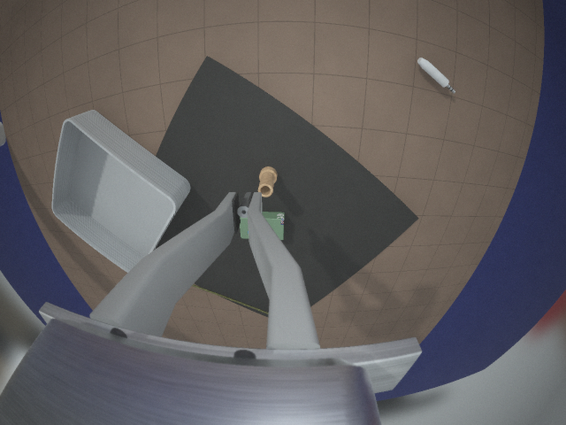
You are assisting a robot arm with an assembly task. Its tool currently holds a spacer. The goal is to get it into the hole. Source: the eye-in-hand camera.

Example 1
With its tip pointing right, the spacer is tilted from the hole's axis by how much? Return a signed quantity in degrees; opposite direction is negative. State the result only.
1
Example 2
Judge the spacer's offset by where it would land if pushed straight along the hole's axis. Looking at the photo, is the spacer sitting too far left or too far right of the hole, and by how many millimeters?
Too far left, 11.2 mm
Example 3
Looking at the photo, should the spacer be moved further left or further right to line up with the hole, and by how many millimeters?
Further right, 11.2 mm
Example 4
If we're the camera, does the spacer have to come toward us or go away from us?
away from us
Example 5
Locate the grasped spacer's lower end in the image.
(249, 195)
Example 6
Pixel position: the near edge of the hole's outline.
(266, 186)
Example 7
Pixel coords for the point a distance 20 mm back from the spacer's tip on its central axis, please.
(244, 209)
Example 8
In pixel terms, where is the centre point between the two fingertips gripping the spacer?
(245, 207)
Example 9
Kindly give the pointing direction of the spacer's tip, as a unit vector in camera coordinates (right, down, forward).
[0.03, -0.50, 0.87]
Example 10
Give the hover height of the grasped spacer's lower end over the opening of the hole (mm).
26.8 mm
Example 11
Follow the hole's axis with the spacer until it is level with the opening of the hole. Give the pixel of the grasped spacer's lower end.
(254, 180)
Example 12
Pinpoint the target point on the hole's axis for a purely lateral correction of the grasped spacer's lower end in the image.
(262, 207)
